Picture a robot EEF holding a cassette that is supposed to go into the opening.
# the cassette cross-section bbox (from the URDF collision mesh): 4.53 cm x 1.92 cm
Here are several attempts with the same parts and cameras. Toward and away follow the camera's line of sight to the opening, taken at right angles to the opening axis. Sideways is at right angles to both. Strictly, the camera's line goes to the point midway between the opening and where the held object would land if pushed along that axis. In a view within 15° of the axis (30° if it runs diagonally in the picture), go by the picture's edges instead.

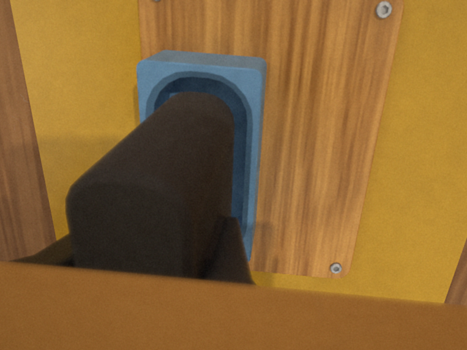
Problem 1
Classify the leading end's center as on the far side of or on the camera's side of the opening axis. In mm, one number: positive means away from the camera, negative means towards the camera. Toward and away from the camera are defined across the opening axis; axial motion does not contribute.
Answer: 0.0
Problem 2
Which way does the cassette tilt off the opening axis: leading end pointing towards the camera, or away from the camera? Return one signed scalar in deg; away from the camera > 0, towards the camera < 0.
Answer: 0
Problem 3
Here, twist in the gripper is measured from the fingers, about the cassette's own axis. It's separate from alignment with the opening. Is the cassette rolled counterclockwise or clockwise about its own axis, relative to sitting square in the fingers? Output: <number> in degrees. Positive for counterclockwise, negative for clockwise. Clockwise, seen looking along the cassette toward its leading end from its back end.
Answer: 0
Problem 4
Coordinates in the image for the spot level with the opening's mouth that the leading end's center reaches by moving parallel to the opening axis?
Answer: (199, 173)
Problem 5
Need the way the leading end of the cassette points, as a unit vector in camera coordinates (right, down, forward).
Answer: [0.07, -0.48, 0.88]

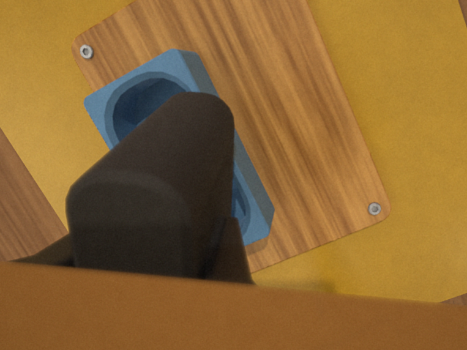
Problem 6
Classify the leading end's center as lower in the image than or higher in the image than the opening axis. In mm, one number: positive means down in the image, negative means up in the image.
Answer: 0.4
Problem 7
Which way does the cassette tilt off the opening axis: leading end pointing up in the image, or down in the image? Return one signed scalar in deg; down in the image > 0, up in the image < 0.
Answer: -9
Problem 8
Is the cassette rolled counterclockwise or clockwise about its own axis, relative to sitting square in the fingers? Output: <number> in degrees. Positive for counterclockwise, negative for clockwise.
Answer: 0
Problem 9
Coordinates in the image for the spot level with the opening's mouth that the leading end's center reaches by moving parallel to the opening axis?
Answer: (201, 171)
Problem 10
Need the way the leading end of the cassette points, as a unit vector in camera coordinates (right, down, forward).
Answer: [0.07, -0.48, 0.88]

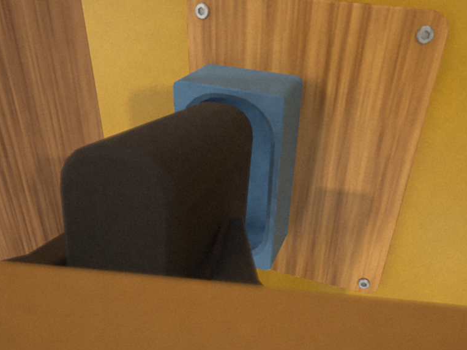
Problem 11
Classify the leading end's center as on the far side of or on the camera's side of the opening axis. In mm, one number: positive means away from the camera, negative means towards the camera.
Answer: -2.9
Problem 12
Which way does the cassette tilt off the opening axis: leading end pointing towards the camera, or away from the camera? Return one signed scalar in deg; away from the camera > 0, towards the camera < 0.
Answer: 12
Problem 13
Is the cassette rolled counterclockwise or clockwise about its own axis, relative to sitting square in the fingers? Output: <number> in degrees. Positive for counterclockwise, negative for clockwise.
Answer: -1
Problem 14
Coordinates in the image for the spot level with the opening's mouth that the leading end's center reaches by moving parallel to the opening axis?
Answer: (225, 174)
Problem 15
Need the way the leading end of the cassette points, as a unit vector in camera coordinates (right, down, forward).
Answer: [0.19, -0.37, 0.91]

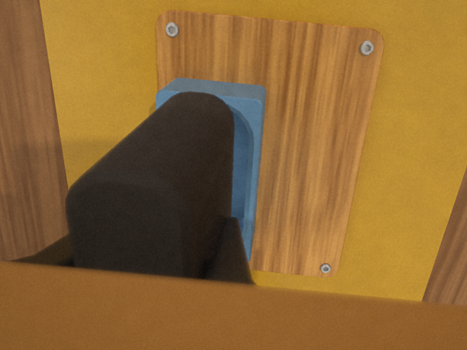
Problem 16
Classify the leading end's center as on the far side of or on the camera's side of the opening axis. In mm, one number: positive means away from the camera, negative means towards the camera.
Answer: -10.0
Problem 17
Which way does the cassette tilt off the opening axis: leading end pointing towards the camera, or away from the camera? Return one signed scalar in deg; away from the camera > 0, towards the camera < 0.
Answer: 0
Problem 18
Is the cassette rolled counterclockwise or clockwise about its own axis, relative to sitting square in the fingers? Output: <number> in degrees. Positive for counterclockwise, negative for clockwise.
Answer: 0
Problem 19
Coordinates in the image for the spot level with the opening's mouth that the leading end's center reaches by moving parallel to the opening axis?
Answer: (209, 154)
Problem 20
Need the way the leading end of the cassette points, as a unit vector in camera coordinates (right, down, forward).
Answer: [0.07, -0.48, 0.88]

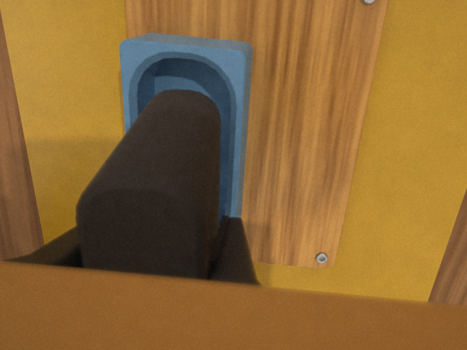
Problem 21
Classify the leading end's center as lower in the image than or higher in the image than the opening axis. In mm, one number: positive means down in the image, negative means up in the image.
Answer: 3.6
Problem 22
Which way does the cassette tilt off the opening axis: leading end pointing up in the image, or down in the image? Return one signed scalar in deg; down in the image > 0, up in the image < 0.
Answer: -2
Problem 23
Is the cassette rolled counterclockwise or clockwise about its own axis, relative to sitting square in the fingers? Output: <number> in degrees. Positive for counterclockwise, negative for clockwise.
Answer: 0
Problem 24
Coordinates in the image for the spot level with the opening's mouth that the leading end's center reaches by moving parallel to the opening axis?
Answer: (186, 169)
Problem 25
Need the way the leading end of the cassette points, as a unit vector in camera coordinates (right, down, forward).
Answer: [-0.04, -0.50, 0.86]

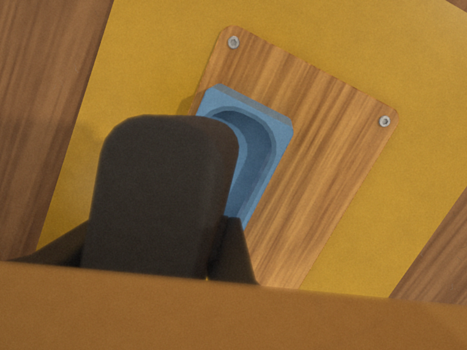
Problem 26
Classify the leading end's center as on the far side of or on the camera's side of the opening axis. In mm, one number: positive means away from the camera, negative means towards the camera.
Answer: -2.6
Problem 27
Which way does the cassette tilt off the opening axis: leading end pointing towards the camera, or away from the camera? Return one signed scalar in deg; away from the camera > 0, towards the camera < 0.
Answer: 8
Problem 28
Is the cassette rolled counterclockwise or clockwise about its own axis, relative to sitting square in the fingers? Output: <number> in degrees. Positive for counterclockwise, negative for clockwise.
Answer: -10
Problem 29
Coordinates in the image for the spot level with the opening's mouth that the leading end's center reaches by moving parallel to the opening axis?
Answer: (207, 172)
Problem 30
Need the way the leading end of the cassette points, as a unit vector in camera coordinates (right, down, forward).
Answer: [-0.01, -0.24, 0.97]

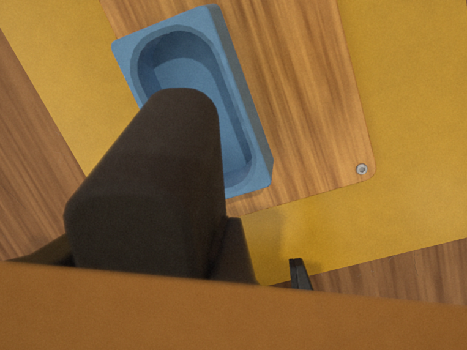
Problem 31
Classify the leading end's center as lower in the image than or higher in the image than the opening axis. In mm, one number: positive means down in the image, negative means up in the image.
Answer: 7.9
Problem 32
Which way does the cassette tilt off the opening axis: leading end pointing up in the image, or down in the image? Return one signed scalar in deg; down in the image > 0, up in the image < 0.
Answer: -3
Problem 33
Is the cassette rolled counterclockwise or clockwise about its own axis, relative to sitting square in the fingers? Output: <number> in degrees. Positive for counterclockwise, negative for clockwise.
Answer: 5
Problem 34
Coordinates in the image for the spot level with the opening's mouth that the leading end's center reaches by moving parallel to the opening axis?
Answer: (203, 143)
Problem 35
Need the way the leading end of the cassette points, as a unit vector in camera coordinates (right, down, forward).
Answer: [-0.01, -0.52, 0.85]
